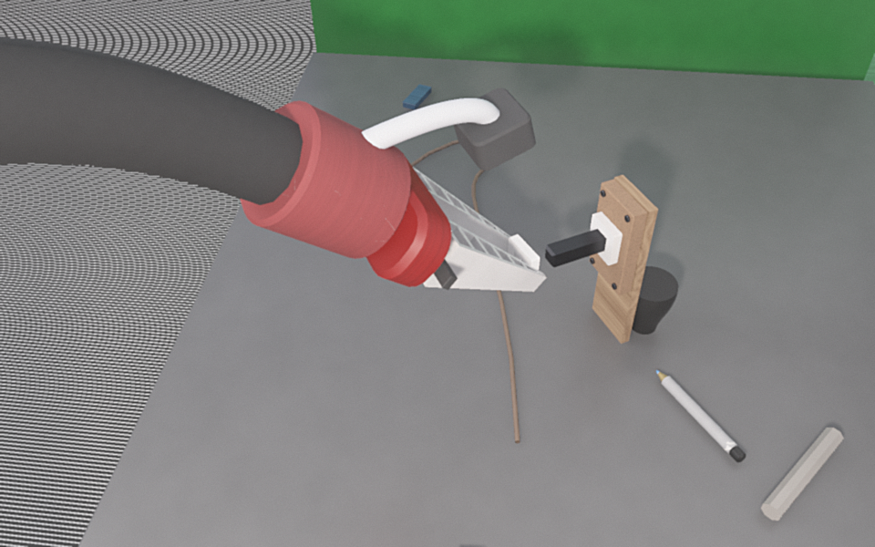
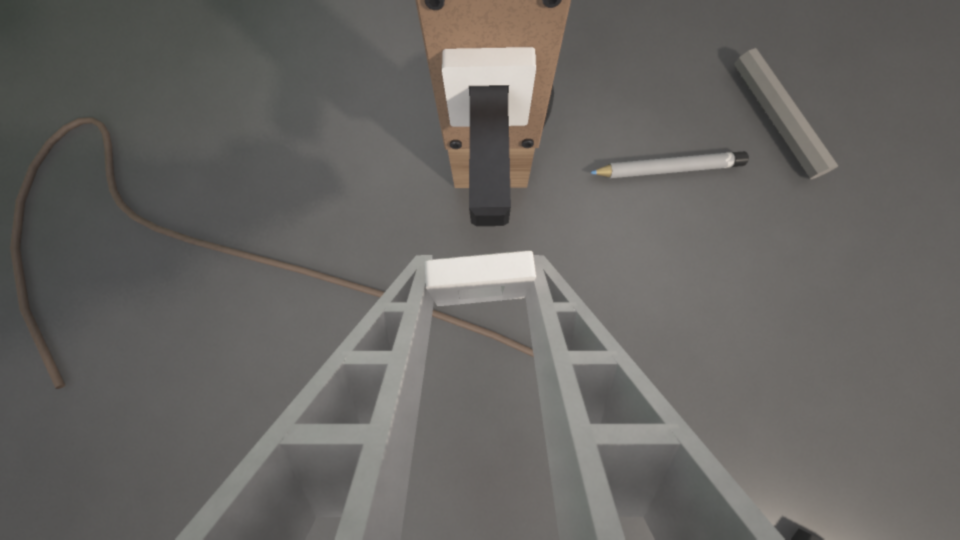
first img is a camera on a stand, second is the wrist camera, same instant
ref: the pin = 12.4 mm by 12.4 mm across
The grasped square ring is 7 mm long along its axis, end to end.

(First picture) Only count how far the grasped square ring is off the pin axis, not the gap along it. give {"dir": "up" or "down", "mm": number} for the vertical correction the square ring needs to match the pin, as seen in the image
{"dir": "down", "mm": 2.5}
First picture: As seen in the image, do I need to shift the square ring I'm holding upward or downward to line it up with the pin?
downward
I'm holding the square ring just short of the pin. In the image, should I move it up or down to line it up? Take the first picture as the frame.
down
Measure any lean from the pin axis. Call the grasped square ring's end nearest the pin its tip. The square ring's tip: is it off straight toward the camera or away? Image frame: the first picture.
Away, by 4°.
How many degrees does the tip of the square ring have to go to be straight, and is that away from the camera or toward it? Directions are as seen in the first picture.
4°, toward the camera
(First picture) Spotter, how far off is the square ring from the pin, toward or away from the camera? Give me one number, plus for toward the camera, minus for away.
-2.3 mm
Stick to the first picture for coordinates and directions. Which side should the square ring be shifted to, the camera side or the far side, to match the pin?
The camera side, 2.3 mm.
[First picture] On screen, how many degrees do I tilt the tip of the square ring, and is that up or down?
4°, down
